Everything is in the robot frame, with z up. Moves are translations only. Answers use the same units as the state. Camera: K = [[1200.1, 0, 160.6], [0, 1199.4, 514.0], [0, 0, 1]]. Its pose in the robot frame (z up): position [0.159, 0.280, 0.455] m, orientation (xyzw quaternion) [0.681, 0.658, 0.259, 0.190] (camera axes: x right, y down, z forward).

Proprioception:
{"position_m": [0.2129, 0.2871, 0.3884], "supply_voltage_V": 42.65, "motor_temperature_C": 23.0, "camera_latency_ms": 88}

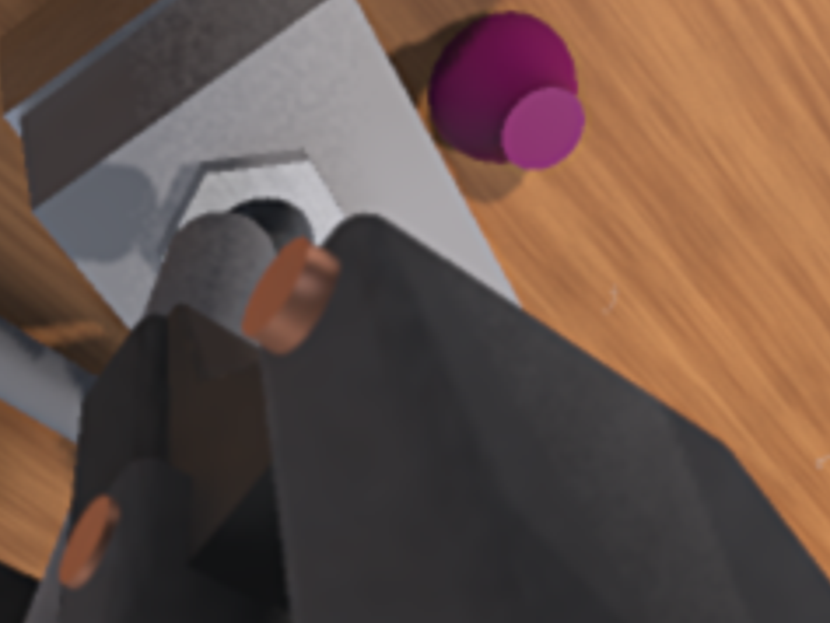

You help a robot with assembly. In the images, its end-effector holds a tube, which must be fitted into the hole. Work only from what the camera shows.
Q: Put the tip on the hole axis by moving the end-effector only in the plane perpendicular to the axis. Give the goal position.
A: [0.2174, 0.2945, 0.3878]
